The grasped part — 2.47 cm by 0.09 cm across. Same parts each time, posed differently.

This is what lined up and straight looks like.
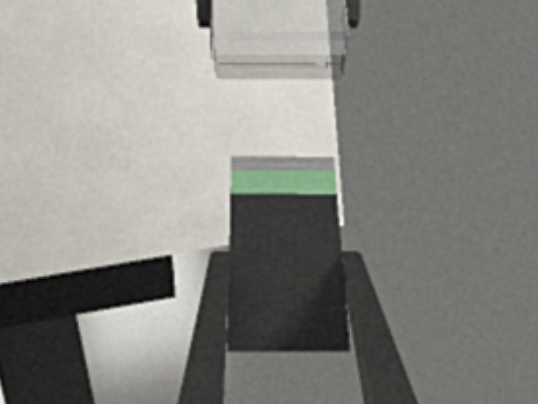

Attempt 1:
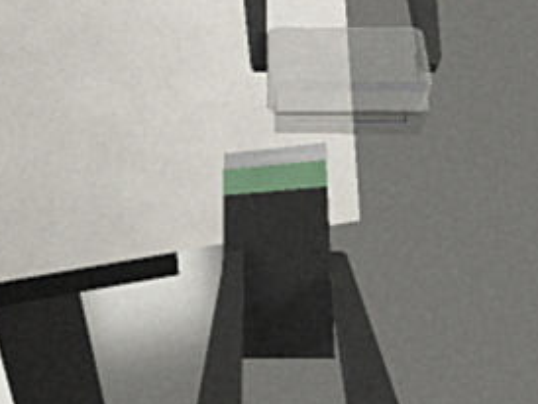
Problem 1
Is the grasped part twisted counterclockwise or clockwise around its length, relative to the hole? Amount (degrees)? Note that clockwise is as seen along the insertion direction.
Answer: 21° counterclockwise
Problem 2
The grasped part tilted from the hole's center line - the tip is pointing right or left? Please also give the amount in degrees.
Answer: 1° right
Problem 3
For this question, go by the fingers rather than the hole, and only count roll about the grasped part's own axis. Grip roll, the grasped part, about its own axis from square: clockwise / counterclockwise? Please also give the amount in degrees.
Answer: 21° counterclockwise
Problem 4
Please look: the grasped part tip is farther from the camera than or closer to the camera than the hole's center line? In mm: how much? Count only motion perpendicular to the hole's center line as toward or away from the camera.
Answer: 4.1 mm farther
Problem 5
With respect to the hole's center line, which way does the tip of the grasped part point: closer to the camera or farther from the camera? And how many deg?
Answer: 13° closer
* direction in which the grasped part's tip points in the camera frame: [0.00, -0.93, 0.36]

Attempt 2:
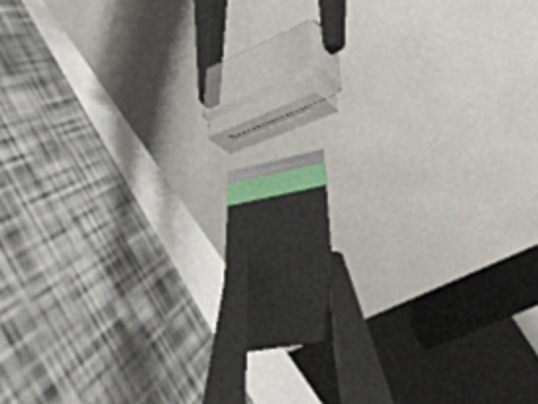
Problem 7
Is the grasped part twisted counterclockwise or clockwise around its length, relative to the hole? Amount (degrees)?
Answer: 14° clockwise
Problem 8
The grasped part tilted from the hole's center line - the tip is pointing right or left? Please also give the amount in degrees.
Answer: 0°
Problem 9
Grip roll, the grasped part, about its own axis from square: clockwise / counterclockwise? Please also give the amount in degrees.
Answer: 23° counterclockwise
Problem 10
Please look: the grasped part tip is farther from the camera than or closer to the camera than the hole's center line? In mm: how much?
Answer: 1.9 mm closer
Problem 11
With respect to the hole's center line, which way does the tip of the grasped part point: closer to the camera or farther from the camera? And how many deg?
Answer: 4° farther
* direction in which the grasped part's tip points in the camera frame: [0.01, -0.76, 0.65]

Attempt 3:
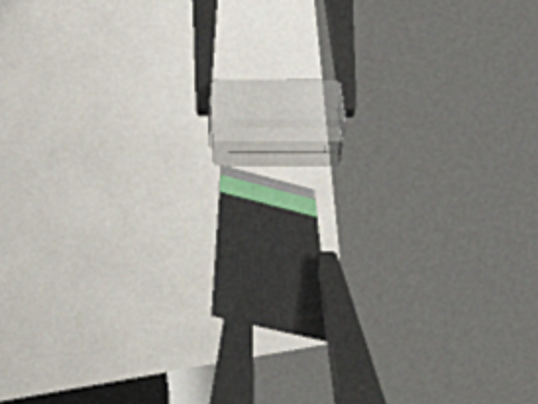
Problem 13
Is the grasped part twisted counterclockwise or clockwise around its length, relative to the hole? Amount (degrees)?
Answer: 19° clockwise
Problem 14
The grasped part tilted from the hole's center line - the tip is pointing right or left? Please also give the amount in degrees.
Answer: 0°
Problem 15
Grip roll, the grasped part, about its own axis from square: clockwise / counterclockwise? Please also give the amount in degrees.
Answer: 19° clockwise
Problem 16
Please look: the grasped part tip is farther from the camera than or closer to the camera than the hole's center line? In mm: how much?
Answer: 3.7 mm closer
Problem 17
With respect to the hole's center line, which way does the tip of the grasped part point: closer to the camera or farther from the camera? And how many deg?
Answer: 11° farther
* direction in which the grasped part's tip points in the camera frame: [0.00, -0.54, 0.84]
